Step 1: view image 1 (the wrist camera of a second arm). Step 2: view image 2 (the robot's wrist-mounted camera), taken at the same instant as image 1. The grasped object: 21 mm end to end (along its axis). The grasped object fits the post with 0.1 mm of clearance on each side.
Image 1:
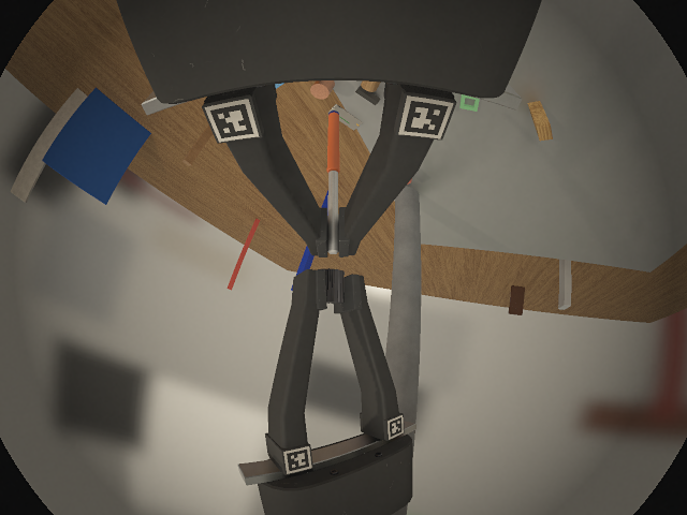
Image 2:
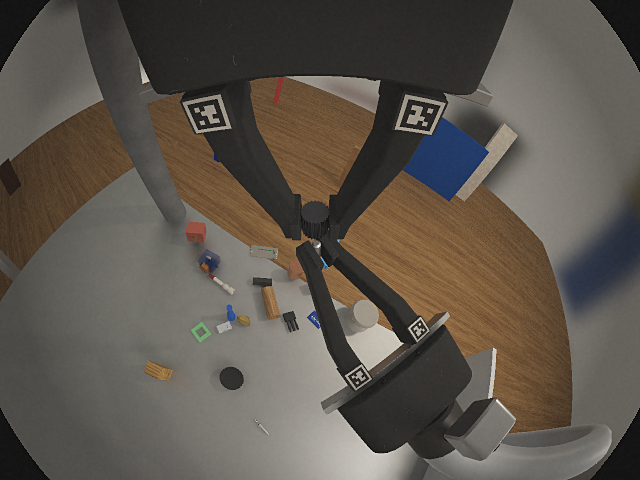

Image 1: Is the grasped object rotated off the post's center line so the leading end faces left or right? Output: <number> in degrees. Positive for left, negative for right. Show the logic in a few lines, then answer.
Leading end at (329, 271)
20 mm back along its center line: (328, 301)
If it were straight, that would be at (329, 301)
The difference has a component of 0.6 px left
At about 1.5 px/mm, that's 0.6 / 1.5 = 0.4 mm
Its rear end leans asin(0.4 / 20) = 1° that way, so its leading end points right
=> -1
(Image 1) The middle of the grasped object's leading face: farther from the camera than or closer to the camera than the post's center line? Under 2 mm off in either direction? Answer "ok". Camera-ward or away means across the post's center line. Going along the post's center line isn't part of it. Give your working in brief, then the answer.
Image 1: leading end at (329, 271), post at (333, 253)
Image 2: leading end at (314, 228), post at (316, 243)
Let g be the gap along the axis, d the offset away from image 1's camera, and s the offset to the right in image 1
s ≈ -2.8 mm
In image 1 it looks 12.2 mm out along the axis: 0.96 g + 0.27 d = 12.2
In image 2 it looks 11.5 mm out along the axis: 0.48 g + 0.75 d - 0.45 s = 11.5
Solving: g = 10.8 mm, d = 6.7 mm
=> Farther
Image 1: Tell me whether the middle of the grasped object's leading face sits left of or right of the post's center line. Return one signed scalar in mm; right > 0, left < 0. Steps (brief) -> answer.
Leading end at (329, 271), post at (333, 253)
Gap along the axis ≈ 10.8 mm
Pushed straight on, it lands at (329, 256)
Its miss has a component of 4.1 px left
Scale that way ≈ 1.48 px/mm
Offset = 4.1 / 1.48 = 2.8 mm
=> -2.8
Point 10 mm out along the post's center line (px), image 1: (333, 268)
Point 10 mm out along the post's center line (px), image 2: (316, 236)
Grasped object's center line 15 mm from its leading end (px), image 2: (315, 216)
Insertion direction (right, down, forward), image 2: [-0.01, 0.50, 0.87]
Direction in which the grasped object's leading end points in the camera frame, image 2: [-0.03, 0.51, 0.86]
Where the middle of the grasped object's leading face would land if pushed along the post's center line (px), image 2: (314, 235)
